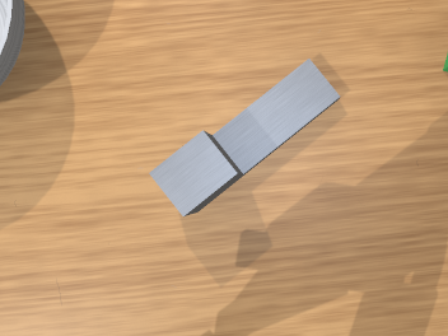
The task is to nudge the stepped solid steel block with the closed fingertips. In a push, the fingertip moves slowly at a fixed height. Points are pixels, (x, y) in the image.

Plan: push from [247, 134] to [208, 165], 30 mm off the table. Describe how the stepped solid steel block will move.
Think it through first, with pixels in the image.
In the image, it goes mostly left.
The center of mass is at [227, 153].
The push's line passes through the center of mass.
Pushing left, through the center of mass, slides it with almost no turn.
Answer: It slides along with almost no turn.
